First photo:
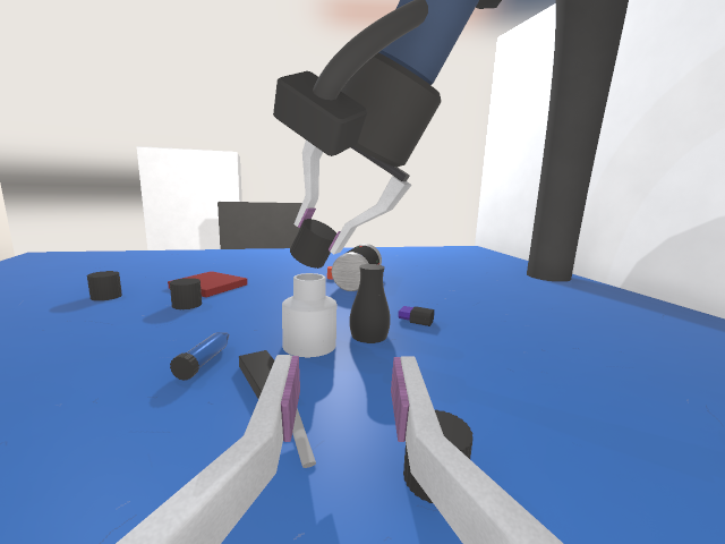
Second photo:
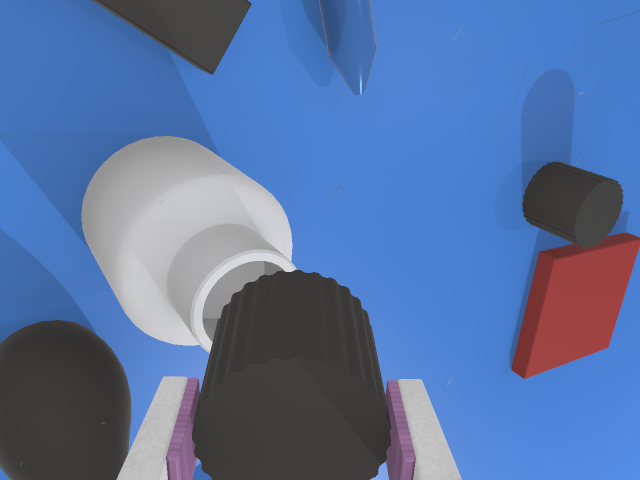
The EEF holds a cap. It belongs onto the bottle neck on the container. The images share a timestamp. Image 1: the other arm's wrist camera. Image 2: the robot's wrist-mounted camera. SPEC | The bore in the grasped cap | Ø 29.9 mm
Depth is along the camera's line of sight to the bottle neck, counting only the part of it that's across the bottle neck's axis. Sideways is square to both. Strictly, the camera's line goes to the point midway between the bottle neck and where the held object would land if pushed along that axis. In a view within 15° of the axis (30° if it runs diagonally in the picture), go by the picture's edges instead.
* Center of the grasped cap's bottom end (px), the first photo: x=307, y=257
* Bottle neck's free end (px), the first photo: x=309, y=277
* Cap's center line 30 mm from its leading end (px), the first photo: x=321, y=229
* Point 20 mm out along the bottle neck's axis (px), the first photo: x=309, y=255
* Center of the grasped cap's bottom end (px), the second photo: x=294, y=339
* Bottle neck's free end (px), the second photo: x=250, y=306
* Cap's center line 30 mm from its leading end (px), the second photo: x=292, y=438
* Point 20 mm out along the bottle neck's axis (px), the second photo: x=289, y=349
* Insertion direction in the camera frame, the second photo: [-0.51, -0.37, 0.78]
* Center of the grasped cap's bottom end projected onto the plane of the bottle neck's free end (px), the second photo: x=257, y=300
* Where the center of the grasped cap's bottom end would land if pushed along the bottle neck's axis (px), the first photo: x=307, y=277
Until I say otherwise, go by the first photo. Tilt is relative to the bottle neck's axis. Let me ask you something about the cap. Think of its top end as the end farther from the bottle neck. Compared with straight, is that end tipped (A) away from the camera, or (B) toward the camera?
B
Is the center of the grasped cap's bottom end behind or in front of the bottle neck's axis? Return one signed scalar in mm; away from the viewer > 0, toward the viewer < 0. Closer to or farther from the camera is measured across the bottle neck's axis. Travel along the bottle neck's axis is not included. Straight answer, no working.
-0.1
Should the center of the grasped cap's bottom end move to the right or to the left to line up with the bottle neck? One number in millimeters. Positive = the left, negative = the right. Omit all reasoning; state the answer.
-2.2
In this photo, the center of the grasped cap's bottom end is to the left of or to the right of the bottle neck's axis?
Left
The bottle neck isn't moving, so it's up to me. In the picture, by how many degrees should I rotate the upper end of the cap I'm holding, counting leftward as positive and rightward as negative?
24.1°
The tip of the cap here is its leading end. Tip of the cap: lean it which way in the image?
Right
